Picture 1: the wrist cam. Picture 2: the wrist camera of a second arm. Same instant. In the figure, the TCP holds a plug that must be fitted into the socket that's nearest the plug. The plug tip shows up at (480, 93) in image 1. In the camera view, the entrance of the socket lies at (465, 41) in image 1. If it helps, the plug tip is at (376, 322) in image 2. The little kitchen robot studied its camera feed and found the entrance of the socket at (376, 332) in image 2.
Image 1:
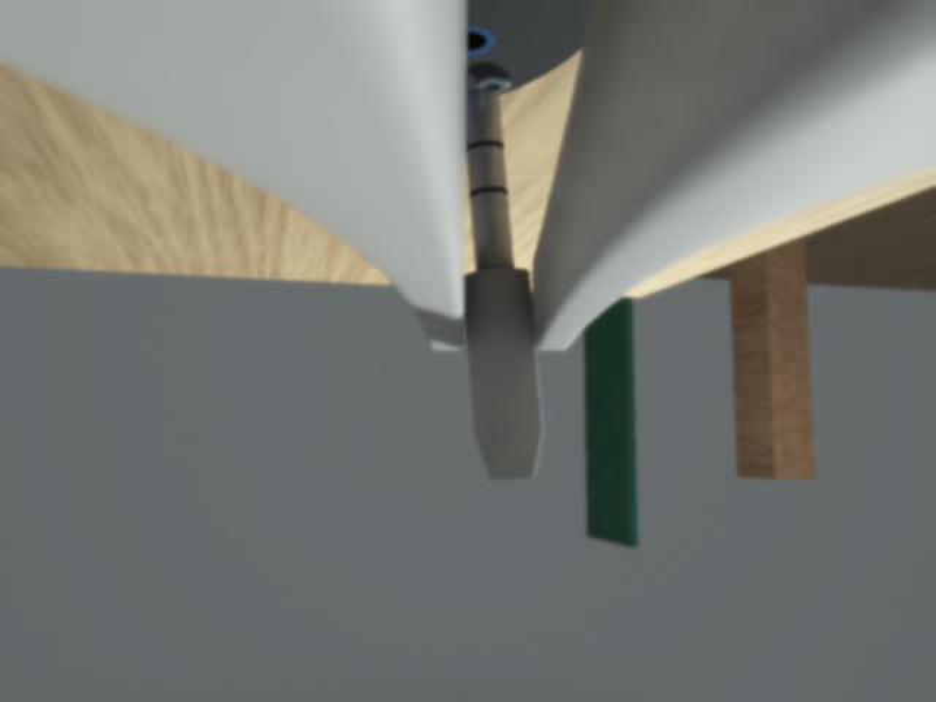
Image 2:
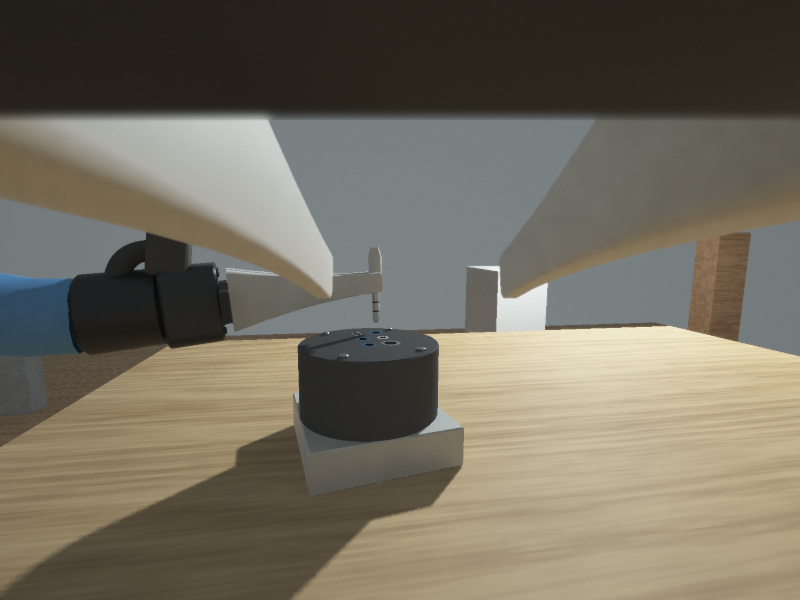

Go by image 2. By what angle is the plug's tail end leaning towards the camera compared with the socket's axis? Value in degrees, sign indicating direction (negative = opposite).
-4
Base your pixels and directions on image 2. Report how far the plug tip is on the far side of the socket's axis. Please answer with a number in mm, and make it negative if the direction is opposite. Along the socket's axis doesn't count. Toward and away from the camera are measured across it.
2.7
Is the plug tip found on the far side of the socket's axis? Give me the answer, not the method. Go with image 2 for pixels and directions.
yes
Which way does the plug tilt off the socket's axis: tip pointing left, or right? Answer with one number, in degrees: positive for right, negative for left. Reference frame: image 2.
1
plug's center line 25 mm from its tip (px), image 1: (492, 243)
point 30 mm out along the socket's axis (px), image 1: (465, 221)
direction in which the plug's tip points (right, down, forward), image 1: [-0.08, -0.99, 0.10]
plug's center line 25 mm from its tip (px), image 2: (375, 292)
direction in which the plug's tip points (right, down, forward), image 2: [0.02, 1.00, 0.06]
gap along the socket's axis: 8.4 mm
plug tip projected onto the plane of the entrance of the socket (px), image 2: (376, 331)
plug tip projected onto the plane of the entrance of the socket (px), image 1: (479, 44)
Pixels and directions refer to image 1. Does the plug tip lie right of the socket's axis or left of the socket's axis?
right
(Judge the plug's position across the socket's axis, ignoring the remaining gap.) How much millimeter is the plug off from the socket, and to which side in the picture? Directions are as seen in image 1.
2.4 mm to the right
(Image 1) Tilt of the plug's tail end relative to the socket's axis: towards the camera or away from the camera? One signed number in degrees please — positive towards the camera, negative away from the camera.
0
